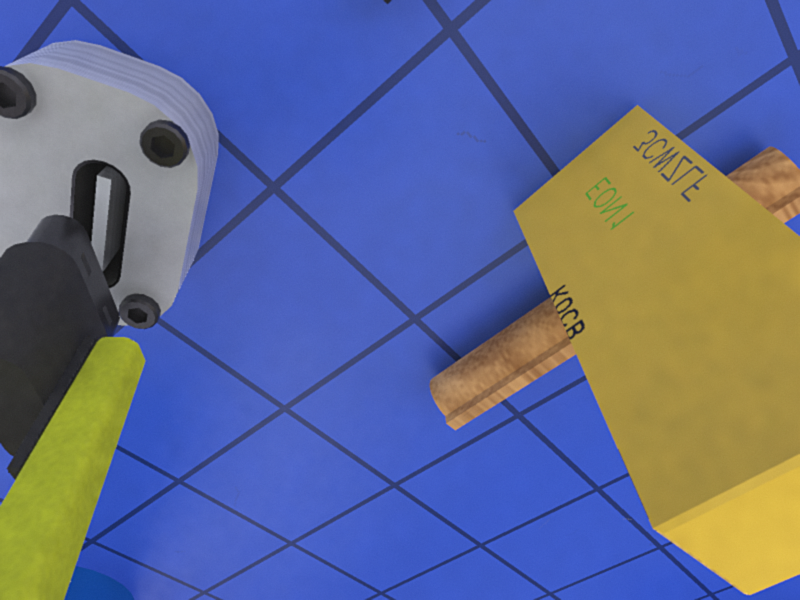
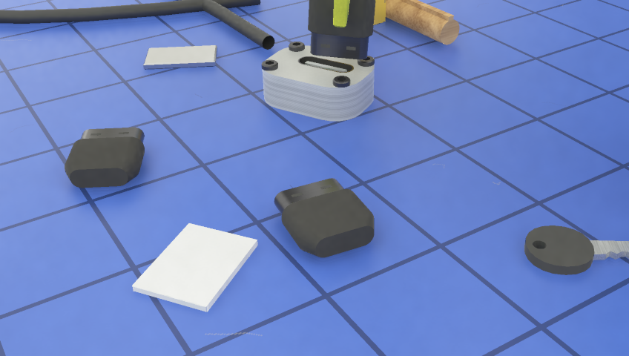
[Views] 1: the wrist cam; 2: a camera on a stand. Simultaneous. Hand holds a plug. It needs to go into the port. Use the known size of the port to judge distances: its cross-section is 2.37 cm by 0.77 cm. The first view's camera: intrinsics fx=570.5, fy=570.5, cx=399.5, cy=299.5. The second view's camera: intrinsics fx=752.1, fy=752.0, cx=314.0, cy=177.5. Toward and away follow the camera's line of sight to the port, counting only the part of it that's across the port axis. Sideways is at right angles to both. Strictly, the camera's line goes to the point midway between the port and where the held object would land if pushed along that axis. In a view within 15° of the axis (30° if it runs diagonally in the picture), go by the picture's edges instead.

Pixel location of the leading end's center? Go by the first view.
x=81, y=276
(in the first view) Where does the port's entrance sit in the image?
x=97, y=229
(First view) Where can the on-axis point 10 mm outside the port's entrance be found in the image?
x=71, y=261
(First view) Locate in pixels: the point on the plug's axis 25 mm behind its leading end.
x=25, y=391
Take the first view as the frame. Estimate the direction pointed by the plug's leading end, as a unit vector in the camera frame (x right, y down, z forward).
[-0.14, -0.62, 0.77]
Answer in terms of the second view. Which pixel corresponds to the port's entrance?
x=325, y=64
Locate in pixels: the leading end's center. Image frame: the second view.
x=338, y=55
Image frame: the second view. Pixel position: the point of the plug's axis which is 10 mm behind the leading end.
x=340, y=30
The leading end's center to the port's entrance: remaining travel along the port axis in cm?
0.53 cm
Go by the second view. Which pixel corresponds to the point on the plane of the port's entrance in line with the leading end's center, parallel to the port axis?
x=338, y=67
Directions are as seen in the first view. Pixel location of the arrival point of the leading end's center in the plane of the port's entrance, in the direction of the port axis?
x=94, y=258
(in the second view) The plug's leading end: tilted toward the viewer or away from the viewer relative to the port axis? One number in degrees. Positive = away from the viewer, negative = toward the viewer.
-6
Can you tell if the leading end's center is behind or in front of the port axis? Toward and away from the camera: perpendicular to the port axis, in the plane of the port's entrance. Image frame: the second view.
in front
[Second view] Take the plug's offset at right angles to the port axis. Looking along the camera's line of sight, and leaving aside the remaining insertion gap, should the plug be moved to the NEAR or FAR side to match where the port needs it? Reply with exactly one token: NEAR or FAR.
FAR
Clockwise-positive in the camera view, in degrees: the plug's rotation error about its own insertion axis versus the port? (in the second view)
-21°
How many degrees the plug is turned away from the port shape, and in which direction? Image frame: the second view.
21° counterclockwise
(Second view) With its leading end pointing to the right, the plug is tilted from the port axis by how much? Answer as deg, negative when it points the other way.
-4
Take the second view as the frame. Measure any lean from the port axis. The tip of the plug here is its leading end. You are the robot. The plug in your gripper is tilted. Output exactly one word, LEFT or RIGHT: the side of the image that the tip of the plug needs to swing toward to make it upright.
RIGHT
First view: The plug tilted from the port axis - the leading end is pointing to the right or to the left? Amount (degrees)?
left, 7 degrees
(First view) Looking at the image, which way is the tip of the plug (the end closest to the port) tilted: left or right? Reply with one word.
left
